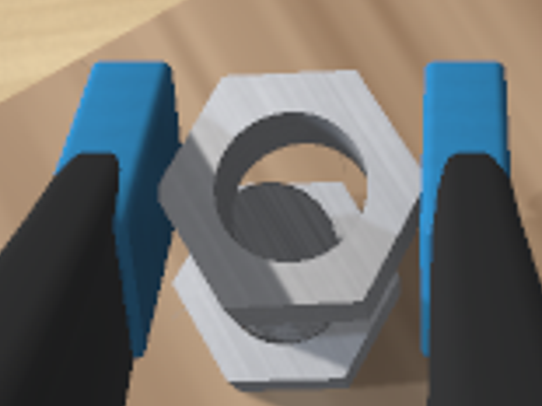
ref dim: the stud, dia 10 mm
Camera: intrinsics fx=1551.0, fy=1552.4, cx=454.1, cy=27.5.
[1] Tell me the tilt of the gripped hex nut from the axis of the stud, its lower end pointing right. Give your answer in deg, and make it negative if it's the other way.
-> 1
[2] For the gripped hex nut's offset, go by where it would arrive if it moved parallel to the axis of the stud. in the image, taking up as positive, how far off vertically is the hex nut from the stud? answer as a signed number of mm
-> +2 mm
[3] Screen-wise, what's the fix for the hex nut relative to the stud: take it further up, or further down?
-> Take it further down on the screen.
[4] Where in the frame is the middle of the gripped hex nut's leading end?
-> (303, 213)
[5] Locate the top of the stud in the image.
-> (267, 246)
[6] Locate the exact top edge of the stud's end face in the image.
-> (270, 181)
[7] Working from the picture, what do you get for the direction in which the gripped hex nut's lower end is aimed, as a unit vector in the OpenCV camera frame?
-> [0.01, 0.33, 0.94]
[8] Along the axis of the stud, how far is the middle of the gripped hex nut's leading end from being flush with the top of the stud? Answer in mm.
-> Hard to tell from nearly end-on: roughly 0 to 8 mm. A side view would settle it.
